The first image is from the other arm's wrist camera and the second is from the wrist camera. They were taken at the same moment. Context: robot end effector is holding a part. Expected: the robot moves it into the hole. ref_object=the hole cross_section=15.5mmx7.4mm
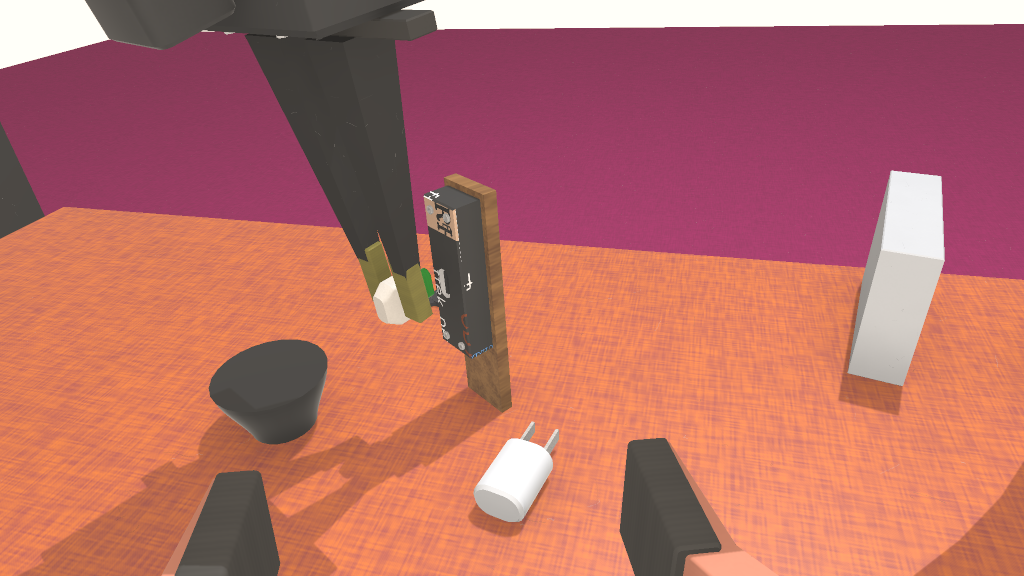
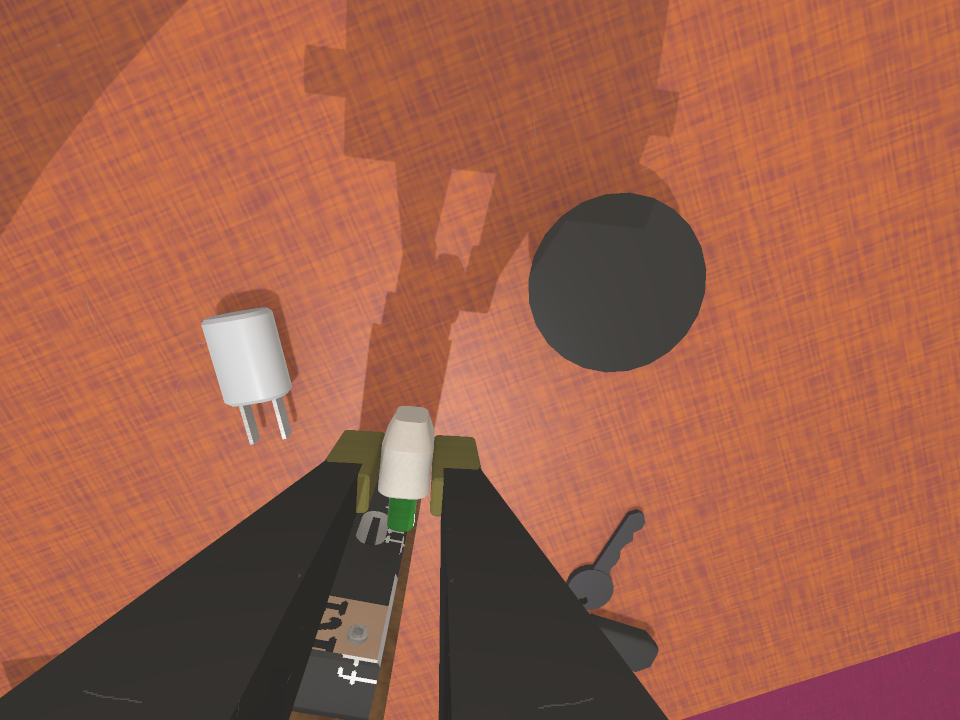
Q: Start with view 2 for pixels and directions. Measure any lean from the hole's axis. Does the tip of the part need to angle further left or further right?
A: Further left
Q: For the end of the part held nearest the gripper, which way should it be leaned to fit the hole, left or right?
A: right
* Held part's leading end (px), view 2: [401, 517]
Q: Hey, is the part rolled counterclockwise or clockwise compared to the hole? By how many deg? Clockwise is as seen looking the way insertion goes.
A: Counterclockwise, 2°
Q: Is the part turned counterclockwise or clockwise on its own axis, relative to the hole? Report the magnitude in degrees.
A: Counterclockwise, 2°
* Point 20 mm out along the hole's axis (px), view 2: [387, 458]
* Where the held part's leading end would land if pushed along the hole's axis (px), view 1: [436, 277]
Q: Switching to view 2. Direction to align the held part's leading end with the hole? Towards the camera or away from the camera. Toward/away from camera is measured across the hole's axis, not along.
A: Away
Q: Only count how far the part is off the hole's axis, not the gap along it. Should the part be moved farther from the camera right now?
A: Yes
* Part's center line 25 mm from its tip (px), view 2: [410, 425]
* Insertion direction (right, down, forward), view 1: [0.76, -0.38, 0.53]
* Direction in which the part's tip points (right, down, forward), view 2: [-0.12, 0.97, 0.19]
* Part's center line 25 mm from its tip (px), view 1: [386, 306]
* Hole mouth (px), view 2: [373, 527]
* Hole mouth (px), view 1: [444, 283]
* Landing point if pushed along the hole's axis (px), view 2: [398, 532]
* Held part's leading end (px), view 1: [428, 281]
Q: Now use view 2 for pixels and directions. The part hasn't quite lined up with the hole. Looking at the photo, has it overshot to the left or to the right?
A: It has overshot to the right.
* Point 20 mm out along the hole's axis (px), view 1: [408, 300]
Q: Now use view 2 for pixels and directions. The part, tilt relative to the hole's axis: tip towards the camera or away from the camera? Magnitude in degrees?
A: Towards, 3°
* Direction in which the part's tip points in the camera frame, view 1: [0.68, -0.46, 0.57]
